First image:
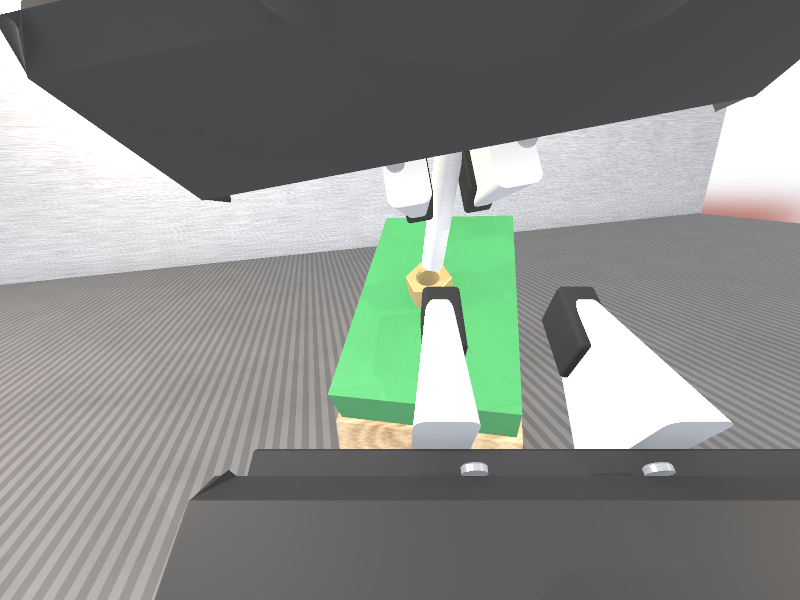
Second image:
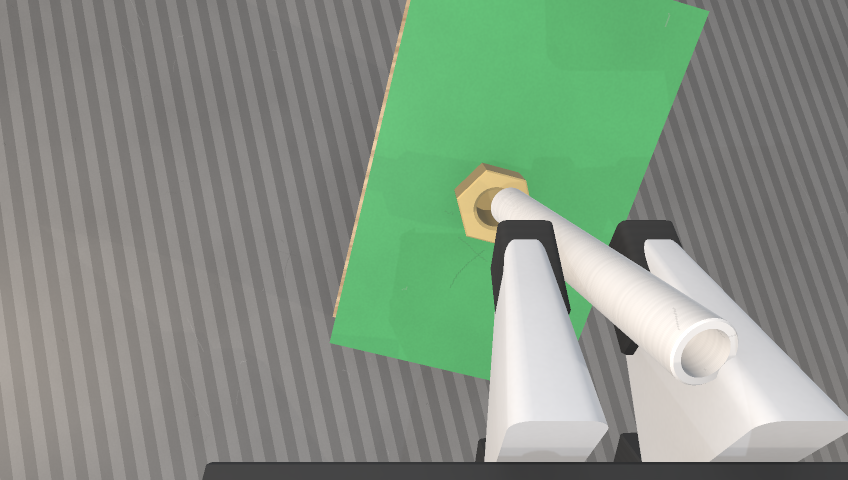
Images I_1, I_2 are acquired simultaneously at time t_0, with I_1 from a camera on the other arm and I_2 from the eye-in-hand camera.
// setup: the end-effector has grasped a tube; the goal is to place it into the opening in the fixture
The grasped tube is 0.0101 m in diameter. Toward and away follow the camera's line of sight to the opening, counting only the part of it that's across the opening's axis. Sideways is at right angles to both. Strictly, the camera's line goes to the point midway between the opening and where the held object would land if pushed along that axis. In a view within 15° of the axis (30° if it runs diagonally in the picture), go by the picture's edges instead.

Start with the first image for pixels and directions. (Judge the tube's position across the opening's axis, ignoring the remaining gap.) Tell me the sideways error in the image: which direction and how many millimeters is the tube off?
Right, 3 mm
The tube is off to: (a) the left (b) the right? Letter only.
b
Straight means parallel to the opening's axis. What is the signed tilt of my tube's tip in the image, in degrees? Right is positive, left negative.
-11°
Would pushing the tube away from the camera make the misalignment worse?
Yes
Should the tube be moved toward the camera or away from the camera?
toward the camera
